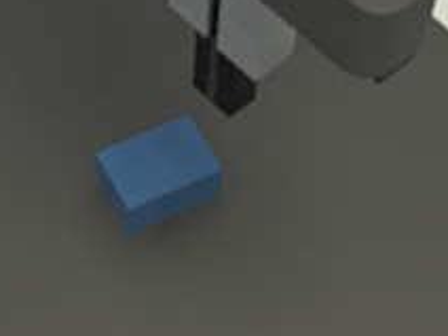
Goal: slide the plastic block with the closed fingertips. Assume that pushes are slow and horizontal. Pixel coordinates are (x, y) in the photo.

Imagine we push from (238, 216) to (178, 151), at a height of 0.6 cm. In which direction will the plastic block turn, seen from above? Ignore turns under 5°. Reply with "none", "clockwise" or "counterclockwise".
counterclockwise
